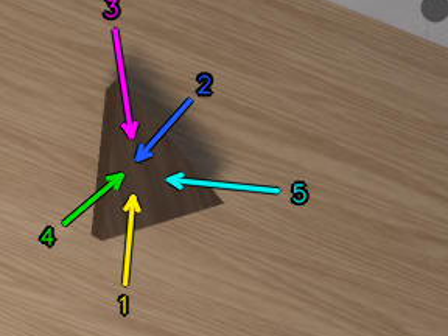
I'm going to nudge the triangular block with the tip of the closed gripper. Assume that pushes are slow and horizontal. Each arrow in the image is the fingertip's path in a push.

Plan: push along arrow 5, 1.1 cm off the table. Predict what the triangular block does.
It slides, and turns clockwise by about 15° (seen from above).
